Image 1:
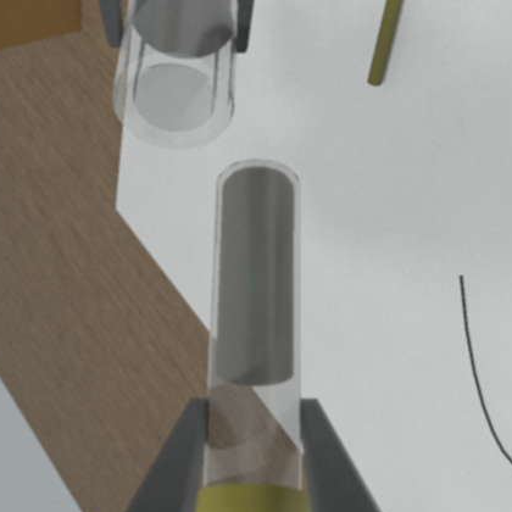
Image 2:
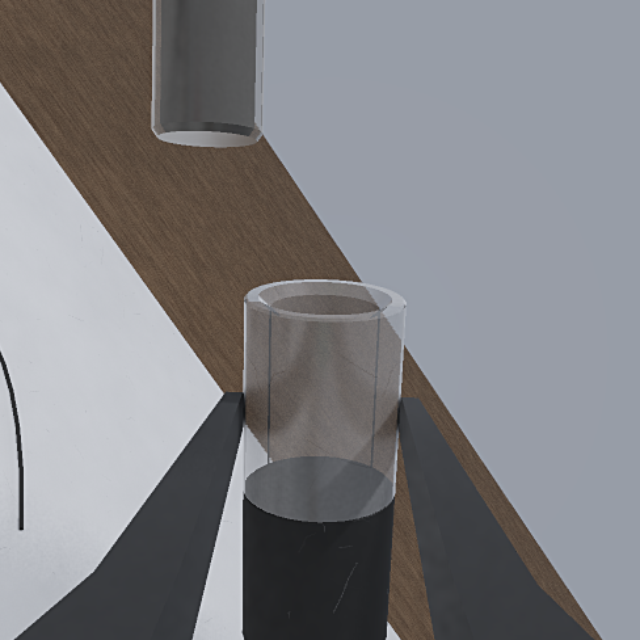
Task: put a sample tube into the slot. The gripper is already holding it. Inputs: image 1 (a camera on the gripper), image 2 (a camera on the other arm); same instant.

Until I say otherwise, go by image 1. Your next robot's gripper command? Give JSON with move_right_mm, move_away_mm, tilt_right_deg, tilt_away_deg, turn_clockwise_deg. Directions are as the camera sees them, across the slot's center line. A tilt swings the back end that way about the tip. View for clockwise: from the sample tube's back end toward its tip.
{"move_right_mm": -15.8, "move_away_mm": 2.9, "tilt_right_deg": -1, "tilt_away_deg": -14, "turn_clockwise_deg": 0}
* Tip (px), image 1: [258, 180]
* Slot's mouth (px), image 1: [173, 105]
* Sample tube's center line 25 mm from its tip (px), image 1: [255, 315]
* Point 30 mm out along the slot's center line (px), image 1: [160, 224]
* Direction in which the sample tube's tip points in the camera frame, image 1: [0.02, -0.92, 0.39]
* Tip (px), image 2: [207, 139]
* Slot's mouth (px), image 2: [325, 297]
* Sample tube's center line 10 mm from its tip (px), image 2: [208, 60]
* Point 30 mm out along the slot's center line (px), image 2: [332, 70]
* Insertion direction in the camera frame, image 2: [-0.03, 0.95, 0.30]
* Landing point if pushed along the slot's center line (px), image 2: [208, 297]
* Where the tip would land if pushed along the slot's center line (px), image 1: [260, 99]
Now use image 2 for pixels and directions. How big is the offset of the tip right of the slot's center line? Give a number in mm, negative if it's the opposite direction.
-16.0
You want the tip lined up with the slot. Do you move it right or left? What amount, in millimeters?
16.0 mm right
